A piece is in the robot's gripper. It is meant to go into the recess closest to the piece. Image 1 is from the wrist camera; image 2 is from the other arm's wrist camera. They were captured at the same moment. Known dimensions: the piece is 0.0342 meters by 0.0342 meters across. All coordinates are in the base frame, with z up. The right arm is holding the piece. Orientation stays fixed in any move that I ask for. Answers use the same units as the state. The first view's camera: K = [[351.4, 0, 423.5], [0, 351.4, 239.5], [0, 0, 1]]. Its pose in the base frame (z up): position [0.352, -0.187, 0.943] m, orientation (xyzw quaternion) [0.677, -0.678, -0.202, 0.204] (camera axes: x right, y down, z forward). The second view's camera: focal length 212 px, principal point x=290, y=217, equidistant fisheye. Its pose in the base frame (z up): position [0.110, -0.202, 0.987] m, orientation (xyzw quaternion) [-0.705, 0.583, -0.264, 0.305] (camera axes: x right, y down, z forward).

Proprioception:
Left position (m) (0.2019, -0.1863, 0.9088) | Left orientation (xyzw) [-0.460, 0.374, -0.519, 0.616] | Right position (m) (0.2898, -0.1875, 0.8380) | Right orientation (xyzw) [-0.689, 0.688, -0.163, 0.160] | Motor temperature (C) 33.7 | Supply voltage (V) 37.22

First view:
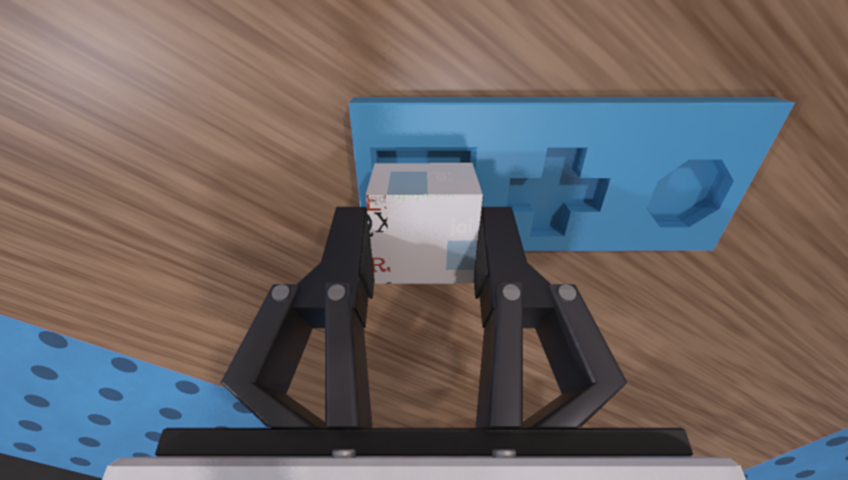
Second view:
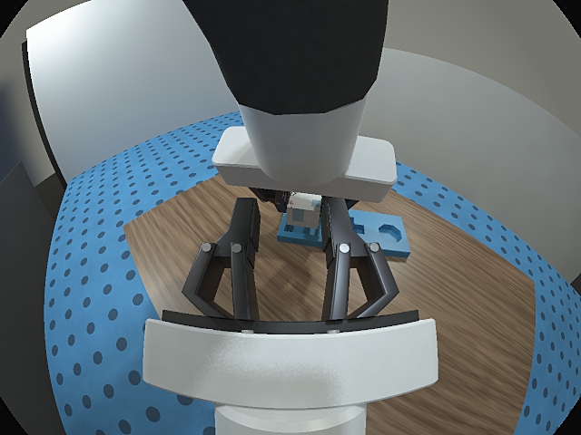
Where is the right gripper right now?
(0.2898, -0.1875, 0.8380)

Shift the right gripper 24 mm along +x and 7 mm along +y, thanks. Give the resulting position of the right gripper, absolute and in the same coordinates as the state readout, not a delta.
(0.3138, -0.1805, 0.8380)

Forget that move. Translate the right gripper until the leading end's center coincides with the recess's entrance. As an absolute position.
(0.2900, -0.1875, 0.8297)

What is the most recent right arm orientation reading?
[-0.689, 0.688, -0.163, 0.160]
